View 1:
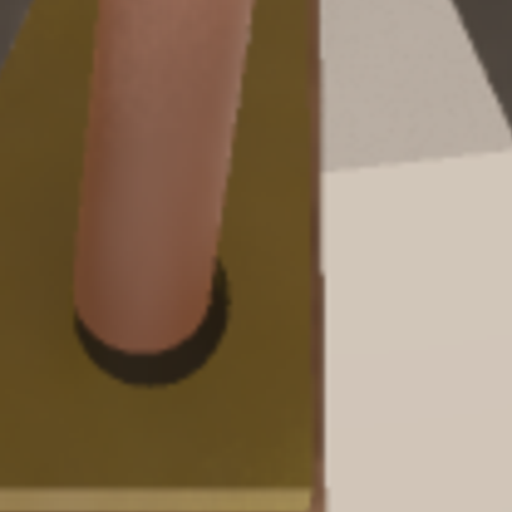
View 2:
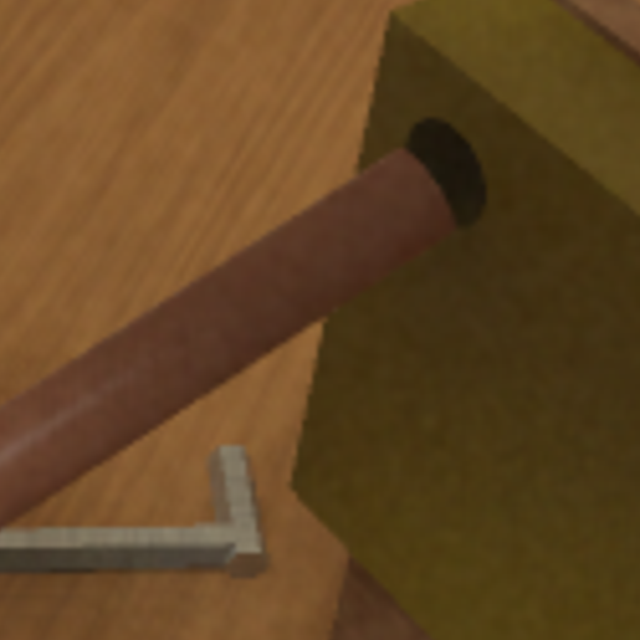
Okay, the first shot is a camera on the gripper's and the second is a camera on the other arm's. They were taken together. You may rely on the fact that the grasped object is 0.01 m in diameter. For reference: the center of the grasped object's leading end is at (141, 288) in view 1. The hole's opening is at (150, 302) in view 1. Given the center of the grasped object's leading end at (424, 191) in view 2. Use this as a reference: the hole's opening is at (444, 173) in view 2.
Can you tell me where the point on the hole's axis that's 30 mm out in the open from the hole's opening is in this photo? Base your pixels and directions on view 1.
(138, 222)
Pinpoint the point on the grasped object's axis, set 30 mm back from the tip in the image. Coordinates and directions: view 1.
(171, 39)
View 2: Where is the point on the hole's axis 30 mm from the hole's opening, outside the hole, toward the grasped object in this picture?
(206, 280)
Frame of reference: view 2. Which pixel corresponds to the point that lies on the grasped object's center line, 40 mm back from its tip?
(86, 411)
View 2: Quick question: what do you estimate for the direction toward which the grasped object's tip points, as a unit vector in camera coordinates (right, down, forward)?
[0.83, -0.53, 0.16]
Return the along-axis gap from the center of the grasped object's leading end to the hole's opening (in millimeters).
3 mm
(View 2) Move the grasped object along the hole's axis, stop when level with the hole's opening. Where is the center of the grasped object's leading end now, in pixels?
(448, 180)
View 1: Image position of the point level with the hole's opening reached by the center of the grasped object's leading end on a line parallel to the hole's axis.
(142, 295)
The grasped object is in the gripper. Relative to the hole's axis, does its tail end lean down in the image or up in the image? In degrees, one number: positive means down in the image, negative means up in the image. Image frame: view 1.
-21
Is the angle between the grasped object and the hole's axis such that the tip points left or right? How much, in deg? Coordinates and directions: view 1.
left, 5°
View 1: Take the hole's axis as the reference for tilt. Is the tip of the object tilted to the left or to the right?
The tip is tilted to the left.
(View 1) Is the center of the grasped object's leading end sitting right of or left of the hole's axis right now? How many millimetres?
left, 1 mm
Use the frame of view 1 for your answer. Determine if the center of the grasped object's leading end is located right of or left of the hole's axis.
left
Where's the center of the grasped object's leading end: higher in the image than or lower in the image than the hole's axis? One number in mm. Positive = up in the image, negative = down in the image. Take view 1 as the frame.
0
